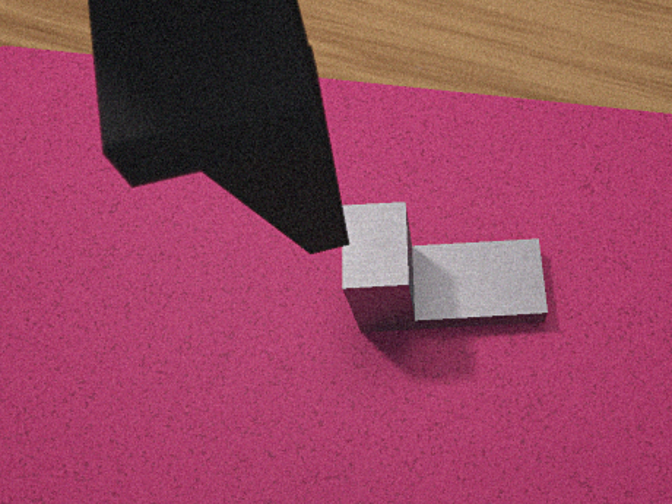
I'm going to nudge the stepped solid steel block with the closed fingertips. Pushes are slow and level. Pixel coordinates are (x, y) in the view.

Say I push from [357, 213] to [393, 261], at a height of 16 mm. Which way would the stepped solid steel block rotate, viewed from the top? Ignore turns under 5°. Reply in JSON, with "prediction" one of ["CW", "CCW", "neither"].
{"prediction": "CCW"}
